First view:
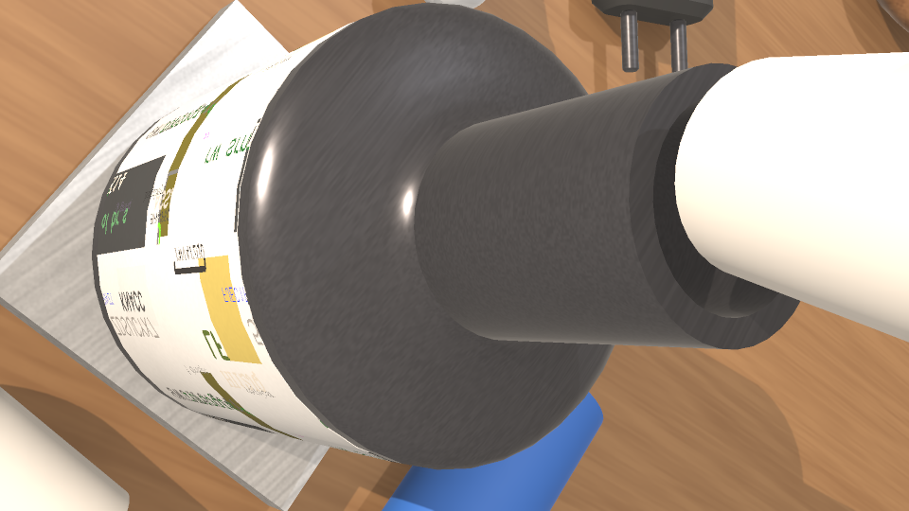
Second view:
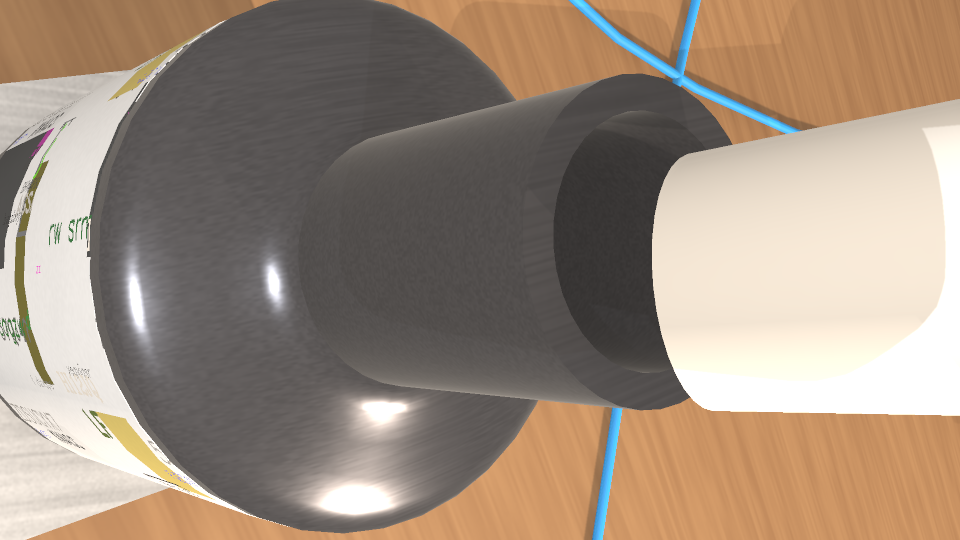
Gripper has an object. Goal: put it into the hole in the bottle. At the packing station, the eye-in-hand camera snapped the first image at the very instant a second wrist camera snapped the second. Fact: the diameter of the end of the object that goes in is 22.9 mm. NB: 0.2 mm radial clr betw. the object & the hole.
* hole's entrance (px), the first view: (732,206)
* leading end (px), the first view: (768,169)
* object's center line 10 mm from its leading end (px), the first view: (843,182)
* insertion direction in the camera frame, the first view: [-0.57, 0.04, 0.82]
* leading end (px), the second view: (708,281)
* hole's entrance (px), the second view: (651,241)
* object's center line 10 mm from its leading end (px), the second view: (828,270)
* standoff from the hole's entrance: 6.4 mm
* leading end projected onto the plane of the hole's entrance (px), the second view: (652,282)
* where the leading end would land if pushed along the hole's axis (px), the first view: (716,177)

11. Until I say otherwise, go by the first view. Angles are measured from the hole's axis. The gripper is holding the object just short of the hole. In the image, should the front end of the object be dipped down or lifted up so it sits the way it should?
down

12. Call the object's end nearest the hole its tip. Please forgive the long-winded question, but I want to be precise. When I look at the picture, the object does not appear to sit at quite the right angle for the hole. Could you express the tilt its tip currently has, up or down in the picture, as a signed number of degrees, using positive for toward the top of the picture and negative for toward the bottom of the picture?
+12°

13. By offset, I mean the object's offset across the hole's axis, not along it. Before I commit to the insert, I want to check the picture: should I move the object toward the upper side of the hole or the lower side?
Move it toward the lower side in the picture.

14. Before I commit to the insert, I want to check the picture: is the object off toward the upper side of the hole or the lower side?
It's off toward the upper side in the picture.

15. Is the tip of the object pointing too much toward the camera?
No

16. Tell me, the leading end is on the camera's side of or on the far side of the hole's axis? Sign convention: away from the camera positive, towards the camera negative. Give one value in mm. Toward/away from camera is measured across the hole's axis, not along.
-1.9

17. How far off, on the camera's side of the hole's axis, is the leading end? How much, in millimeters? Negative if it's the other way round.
+1.9
